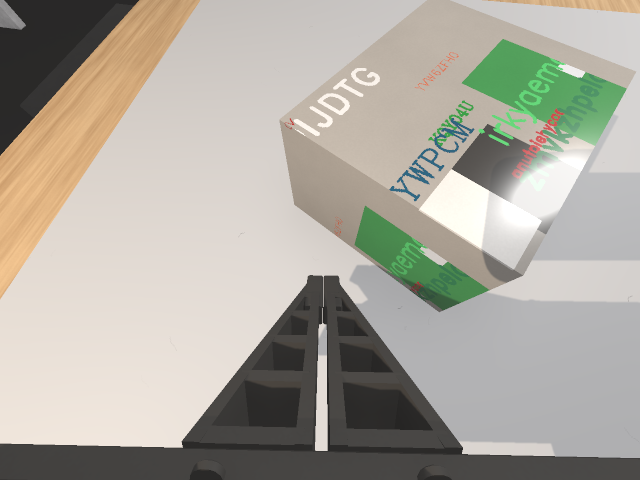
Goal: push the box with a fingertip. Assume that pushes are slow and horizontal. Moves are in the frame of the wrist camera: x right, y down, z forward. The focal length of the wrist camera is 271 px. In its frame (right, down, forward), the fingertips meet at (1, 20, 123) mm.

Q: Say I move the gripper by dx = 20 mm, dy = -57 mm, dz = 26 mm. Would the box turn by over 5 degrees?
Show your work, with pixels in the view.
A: The push goes from (323, 283) to (358, 172).
In the view, it goes mostly up.
The center of mass is at (436, 149). Projected to the push's height, it's at (433, 154).
The push's line passes left of the center of mass.
Pushing up, left of the center of mass, turns it clockwise.
Answer: Yes.

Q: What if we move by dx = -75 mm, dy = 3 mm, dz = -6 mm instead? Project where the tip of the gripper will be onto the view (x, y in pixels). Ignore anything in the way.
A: (150, 293)

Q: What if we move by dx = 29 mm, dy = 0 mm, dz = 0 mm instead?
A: (387, 283)
